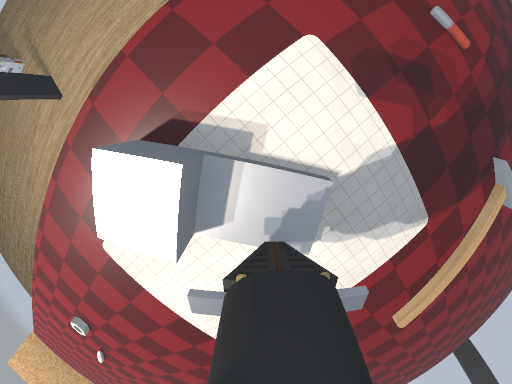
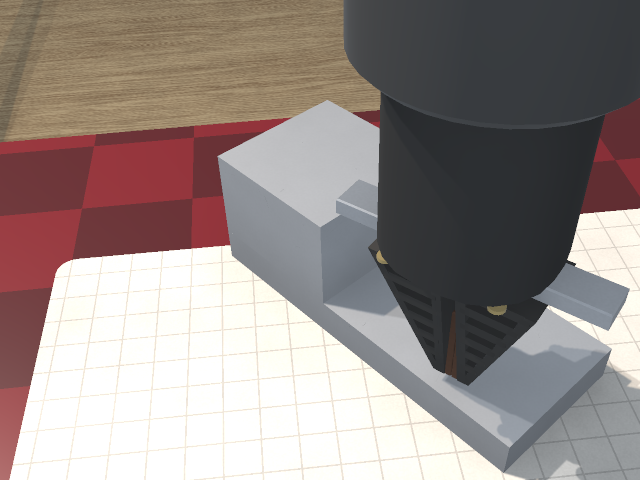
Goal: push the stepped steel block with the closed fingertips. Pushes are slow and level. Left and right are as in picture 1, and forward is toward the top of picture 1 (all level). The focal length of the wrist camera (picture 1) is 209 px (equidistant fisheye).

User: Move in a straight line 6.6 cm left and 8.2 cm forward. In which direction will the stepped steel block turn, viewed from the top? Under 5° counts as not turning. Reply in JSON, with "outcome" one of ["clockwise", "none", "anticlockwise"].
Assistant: {"outcome": "anticlockwise"}

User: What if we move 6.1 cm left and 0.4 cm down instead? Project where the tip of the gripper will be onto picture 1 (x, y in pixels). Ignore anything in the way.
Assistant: (190, 239)
